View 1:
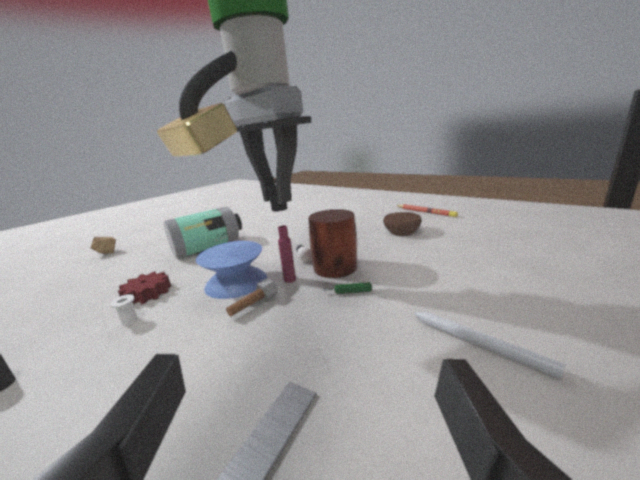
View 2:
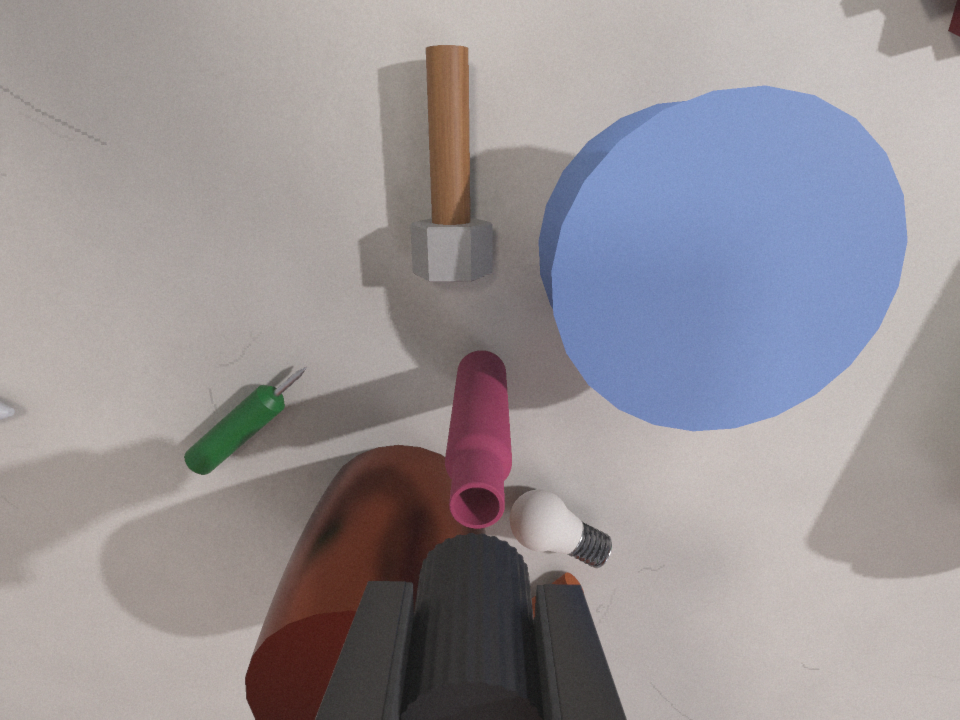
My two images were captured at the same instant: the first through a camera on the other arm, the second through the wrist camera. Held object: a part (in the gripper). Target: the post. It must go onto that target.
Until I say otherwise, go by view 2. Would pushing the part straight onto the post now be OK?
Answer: Yes. It's lined up and straight, so push it straight on.
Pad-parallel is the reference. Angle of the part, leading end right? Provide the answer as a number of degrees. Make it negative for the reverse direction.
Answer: 0
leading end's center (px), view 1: (279, 209)
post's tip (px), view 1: (282, 226)
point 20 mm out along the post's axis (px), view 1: (279, 208)
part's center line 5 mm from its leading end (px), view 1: (279, 205)
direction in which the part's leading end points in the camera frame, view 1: [0.10, 0.93, 0.35]
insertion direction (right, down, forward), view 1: [0.09, 0.93, 0.36]
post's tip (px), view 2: (476, 506)
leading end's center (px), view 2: (474, 577)
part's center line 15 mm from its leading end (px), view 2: (472, 657)
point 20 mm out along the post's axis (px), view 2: (474, 582)
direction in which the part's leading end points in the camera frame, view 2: [0.01, -0.37, 0.93]
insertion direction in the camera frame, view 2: [0.02, -0.37, 0.93]
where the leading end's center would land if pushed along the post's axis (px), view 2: (477, 504)
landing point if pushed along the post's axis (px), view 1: (282, 226)
